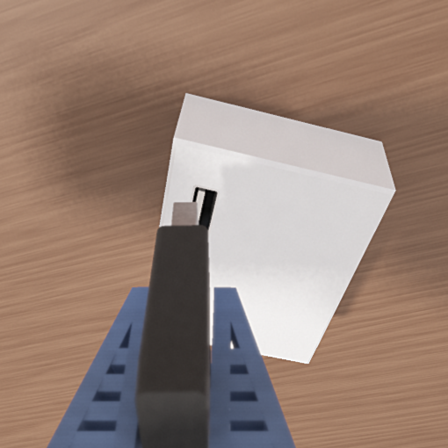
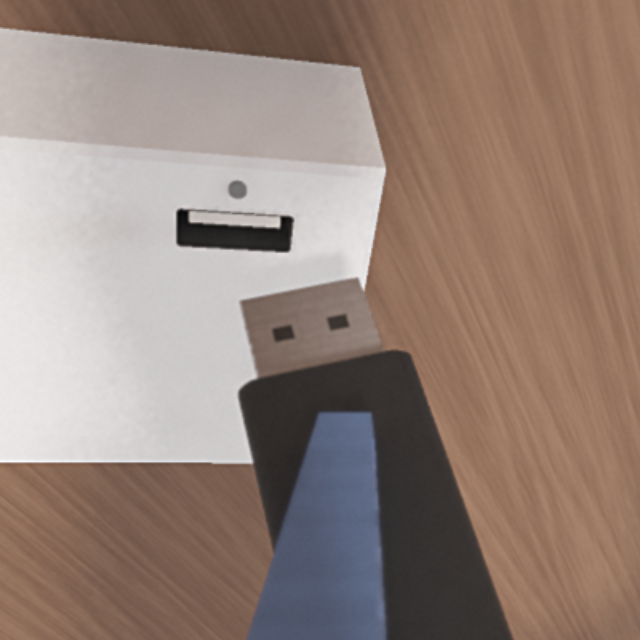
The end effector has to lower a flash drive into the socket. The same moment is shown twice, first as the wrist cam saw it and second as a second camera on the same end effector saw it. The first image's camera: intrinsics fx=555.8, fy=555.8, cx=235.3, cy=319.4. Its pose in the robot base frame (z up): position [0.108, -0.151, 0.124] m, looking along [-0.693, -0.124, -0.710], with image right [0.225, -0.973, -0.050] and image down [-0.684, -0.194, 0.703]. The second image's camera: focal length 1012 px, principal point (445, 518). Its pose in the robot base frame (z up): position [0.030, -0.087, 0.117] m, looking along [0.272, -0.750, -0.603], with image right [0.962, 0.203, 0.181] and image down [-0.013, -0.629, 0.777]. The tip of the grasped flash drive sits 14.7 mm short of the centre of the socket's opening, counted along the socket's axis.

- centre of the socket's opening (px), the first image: (201, 212)
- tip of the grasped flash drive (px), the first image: (187, 229)
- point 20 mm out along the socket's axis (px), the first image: (191, 271)
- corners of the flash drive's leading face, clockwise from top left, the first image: (173, 201), (197, 201), (199, 256), (177, 256)
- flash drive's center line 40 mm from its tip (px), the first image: (177, 378)
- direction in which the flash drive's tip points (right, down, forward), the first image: [-0.04, -0.63, 0.78]
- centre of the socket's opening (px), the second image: (235, 231)
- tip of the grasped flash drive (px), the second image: (301, 303)
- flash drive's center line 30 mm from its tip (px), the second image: (374, 552)
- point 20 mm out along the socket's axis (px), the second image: (246, 356)
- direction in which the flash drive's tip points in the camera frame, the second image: [-0.28, -0.81, 0.52]
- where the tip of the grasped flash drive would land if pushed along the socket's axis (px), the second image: (288, 215)
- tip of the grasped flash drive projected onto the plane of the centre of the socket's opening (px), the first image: (194, 188)

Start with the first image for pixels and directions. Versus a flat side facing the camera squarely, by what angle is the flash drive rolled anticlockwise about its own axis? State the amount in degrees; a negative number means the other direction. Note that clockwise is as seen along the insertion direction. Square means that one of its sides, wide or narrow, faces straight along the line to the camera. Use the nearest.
6

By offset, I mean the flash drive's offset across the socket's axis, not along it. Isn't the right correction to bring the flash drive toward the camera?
No

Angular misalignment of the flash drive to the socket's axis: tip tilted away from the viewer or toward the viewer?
away

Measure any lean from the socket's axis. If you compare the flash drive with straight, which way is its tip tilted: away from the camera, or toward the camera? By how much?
Away from the camera, 7 degrees

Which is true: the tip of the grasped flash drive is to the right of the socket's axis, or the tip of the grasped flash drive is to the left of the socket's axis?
left

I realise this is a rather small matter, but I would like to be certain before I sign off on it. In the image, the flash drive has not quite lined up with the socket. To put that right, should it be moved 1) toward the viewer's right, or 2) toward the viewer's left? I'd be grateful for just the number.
1

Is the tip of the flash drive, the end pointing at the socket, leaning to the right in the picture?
No

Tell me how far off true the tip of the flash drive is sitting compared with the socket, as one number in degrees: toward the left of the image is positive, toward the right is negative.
4°

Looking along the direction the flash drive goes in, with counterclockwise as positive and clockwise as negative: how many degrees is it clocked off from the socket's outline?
13°

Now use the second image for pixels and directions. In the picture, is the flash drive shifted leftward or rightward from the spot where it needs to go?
It's shifted rightward.

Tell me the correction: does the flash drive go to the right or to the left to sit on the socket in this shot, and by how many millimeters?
To the left, 5.9 millimeters
